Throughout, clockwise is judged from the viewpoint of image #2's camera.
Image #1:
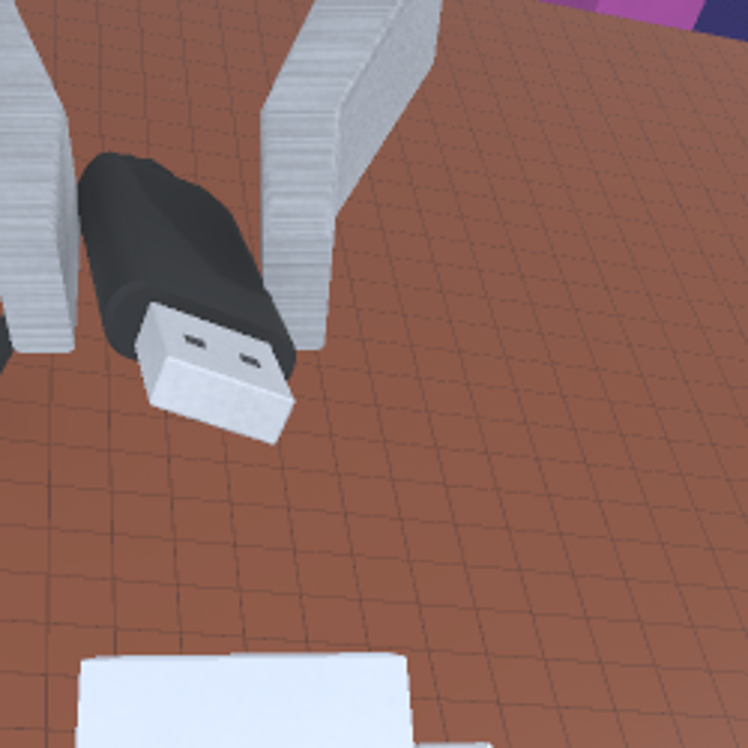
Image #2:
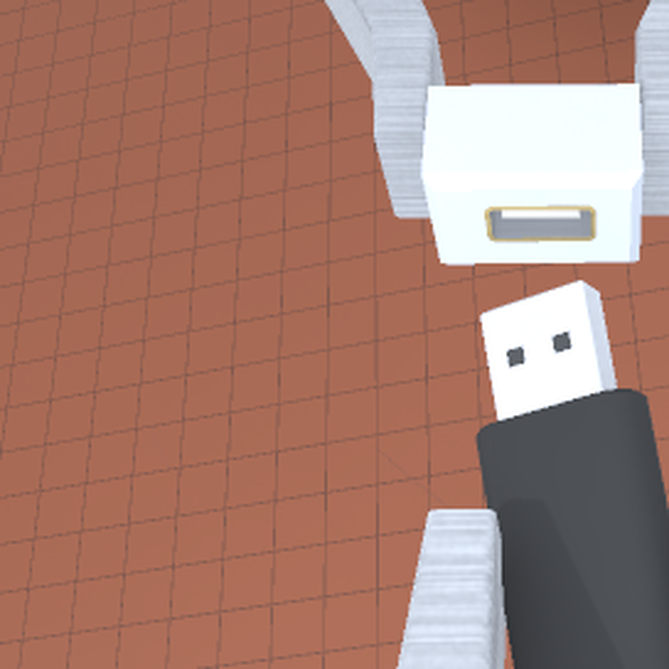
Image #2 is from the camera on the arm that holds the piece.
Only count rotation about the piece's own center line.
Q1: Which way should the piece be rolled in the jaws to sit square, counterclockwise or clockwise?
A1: Clockwise

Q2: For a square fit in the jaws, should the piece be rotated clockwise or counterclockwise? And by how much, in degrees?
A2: Clockwise, 23.8°
